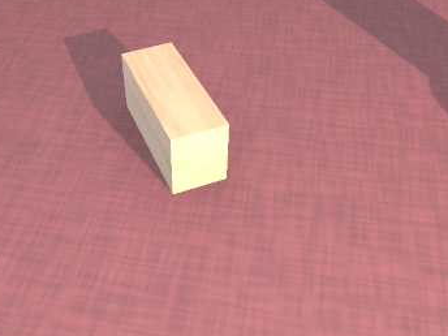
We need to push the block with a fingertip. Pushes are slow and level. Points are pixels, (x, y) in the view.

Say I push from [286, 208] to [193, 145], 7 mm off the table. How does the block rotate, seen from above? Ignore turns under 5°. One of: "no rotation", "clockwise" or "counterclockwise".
no rotation
